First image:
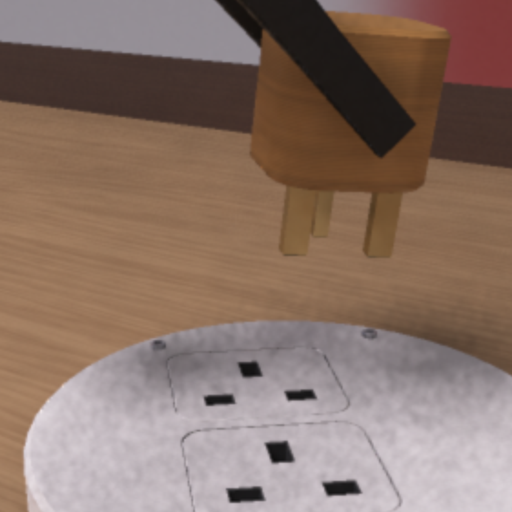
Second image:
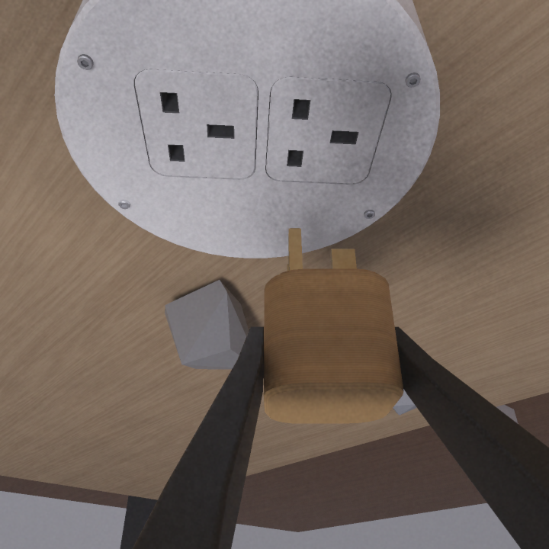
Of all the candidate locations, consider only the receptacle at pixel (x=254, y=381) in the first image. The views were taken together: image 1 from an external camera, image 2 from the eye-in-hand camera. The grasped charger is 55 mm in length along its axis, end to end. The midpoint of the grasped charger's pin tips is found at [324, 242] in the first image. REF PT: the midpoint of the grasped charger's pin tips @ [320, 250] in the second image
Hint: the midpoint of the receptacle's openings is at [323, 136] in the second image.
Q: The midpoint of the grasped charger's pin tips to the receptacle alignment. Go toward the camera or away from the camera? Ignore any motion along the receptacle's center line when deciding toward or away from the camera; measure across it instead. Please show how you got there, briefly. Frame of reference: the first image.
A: The first image: tip at [324, 242], receptacle at [254, 381]
The second image: tip at [320, 250], receptacle at [323, 136]
Let g be the gap along the axis, d the offset away from the first image's camera, and s the offset to the right in the first image
s ≈ 17.1 mm
In the first image it looks 36.1 mm out along the axis: 0.89 g + 0.46 d - 0.02 s = 36.1
In the second image it looks -4.7 mm across the axis (right is positive): 0.91 d - 0.41 s = -4.7
Solving: g = 39.6 mm, d = 2.5 mm
=> toward
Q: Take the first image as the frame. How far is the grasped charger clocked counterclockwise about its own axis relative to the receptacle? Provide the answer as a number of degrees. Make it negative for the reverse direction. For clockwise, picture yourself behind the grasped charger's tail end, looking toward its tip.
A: 3
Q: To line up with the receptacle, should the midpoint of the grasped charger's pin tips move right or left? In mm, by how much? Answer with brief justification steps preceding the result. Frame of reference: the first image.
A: Tip at [324, 242], receptacle at [254, 381]
Gap along the axis ≈ 39.5 mm
Pushed straight in, it lands at [316, 379]
Its miss has a component of 62.2 px right
Scale that way ≈ 3.63 px/mm
Offset = 62.2 / 3.63 = 17.1 mm
=> left, 17.1 mm
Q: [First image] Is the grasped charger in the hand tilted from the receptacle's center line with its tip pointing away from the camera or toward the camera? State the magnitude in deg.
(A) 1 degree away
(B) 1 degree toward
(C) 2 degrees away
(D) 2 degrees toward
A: D
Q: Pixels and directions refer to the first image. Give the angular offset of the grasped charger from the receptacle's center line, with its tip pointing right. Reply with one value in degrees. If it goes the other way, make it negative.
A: -5
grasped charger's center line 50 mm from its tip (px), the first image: [353, 39]
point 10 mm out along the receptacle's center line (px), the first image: [255, 348]
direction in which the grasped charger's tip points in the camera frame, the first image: [-0.08, 0.90, 0.43]
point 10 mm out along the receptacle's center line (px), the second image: [325, 155]
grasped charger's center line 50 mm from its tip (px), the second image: [329, 393]
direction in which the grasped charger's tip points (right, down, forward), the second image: [-0.01, -0.86, 0.50]
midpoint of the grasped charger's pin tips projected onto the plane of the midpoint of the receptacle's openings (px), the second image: [315, 171]
